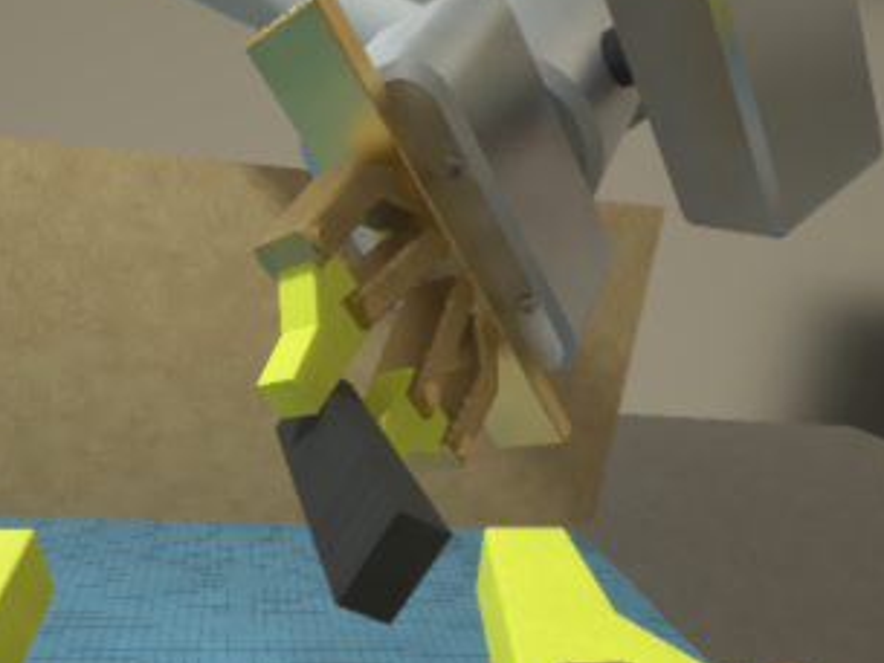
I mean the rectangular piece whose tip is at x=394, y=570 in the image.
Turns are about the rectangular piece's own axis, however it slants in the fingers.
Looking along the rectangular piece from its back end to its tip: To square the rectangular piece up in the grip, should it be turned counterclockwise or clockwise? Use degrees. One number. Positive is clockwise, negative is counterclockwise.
-24

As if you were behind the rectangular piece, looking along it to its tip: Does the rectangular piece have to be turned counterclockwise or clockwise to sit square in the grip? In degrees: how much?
counterclockwise, 24 deg

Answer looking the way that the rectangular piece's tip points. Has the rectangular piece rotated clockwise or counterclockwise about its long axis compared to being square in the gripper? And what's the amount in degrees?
clockwise, 24 deg
